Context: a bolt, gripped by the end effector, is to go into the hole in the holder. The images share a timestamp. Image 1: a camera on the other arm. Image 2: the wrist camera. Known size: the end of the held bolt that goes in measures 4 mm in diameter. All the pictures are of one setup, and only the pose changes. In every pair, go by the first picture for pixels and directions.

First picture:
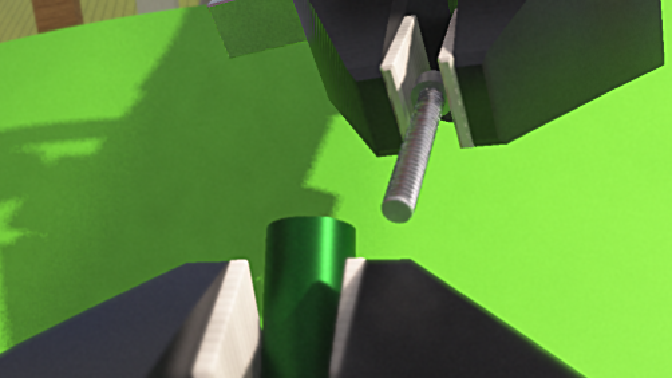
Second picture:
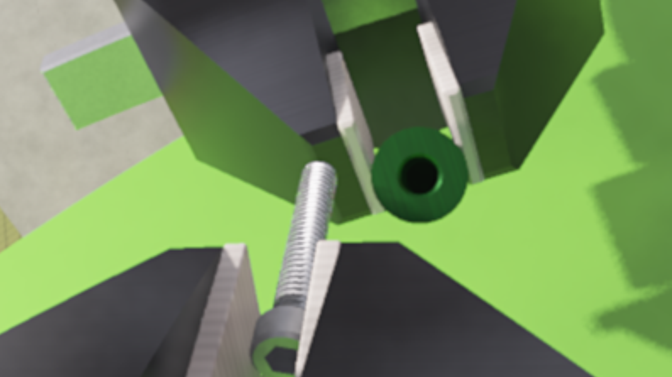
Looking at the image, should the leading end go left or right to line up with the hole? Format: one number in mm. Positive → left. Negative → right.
+10.0
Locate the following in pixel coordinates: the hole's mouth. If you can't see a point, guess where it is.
[311, 230]
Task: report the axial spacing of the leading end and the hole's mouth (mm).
1.1

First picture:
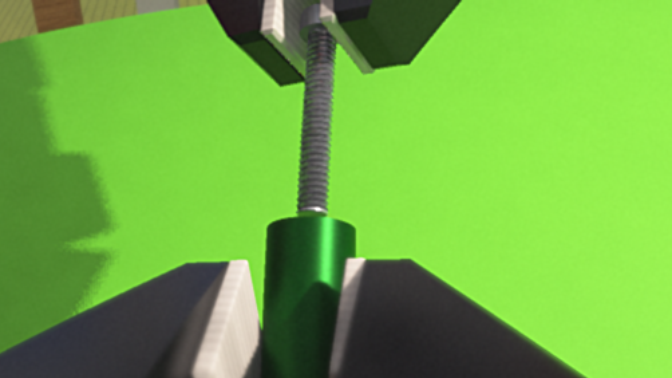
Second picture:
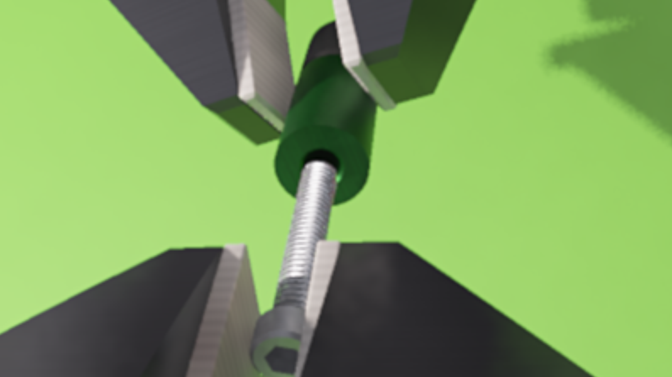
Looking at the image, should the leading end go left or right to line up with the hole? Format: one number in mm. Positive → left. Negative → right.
0.0
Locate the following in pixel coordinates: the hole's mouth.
[311, 230]
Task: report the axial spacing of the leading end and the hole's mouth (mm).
1.9

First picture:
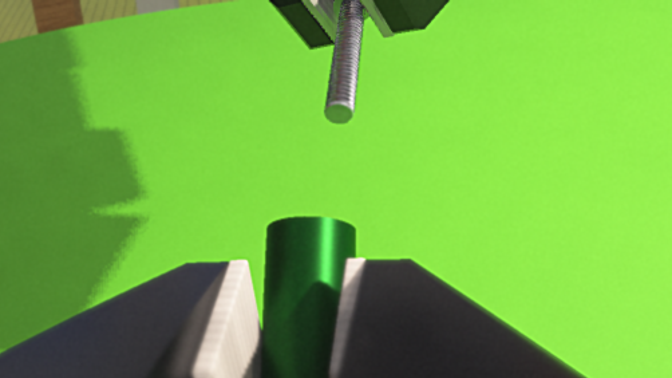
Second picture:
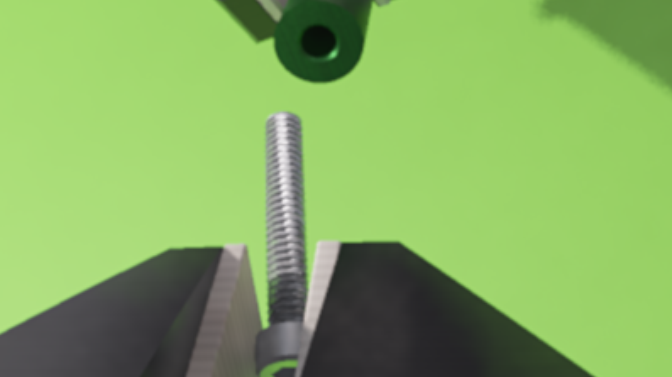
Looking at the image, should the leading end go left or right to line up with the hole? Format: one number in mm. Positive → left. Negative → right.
+2.8
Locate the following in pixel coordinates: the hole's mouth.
[311, 230]
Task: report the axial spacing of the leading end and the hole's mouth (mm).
16.3

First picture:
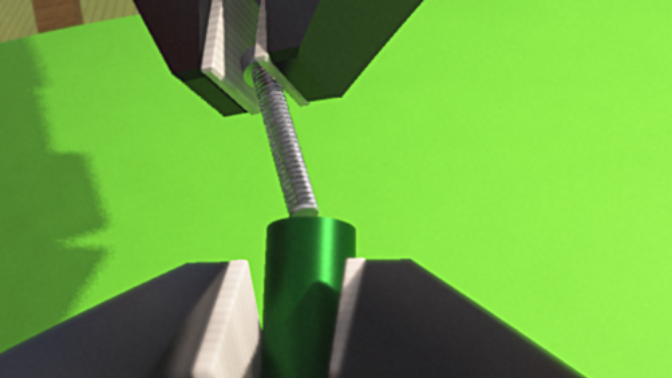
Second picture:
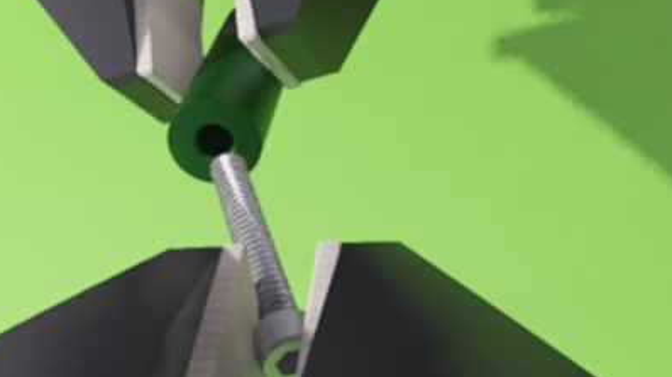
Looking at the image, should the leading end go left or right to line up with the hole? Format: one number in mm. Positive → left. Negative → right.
-0.9
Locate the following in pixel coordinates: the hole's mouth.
[311, 230]
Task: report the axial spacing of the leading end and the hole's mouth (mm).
2.5

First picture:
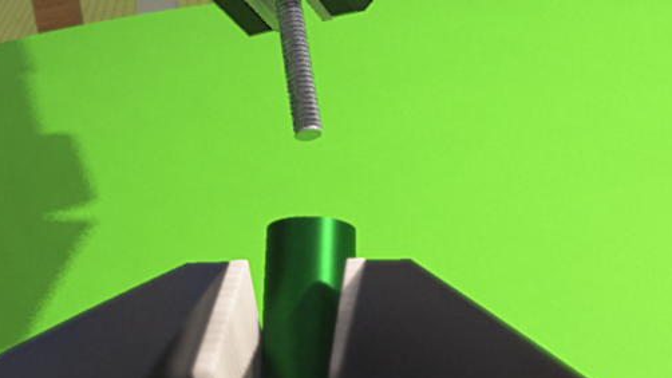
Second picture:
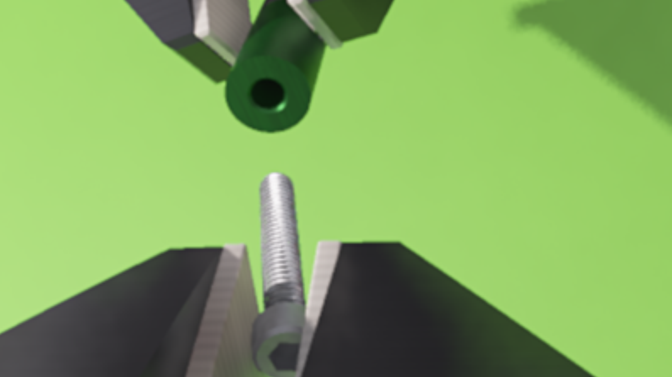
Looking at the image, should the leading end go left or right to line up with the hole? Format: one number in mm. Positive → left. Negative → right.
-0.9
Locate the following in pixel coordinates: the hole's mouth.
[311, 230]
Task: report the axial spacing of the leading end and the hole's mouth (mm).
14.7
